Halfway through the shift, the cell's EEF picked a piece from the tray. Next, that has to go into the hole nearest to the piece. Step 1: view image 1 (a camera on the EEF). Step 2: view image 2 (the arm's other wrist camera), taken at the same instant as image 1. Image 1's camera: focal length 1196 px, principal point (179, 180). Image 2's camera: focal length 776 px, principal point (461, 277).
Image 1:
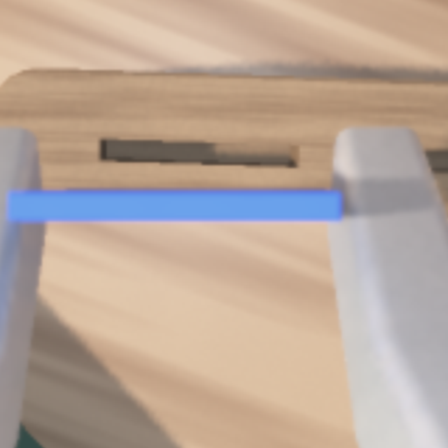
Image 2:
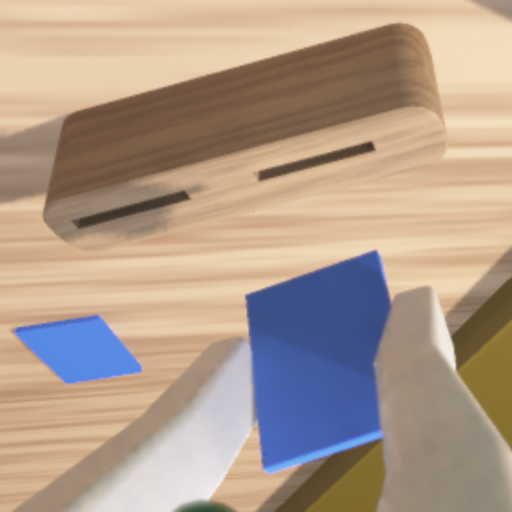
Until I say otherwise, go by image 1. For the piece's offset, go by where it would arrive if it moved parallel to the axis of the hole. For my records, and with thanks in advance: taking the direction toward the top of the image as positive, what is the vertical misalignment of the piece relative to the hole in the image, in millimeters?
-3.8 mm
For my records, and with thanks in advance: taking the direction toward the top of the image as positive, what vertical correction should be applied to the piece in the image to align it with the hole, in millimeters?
+3.8 mm
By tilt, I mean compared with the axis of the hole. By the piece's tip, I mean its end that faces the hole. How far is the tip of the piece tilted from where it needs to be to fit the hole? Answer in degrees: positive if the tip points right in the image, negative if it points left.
+4.6°
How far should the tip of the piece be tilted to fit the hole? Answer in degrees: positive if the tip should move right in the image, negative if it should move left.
-4.6°
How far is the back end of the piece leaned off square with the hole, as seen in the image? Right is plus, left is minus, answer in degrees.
-4.6°
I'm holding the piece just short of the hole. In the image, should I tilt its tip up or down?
Up
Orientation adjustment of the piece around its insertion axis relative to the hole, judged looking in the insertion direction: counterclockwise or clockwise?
clockwise
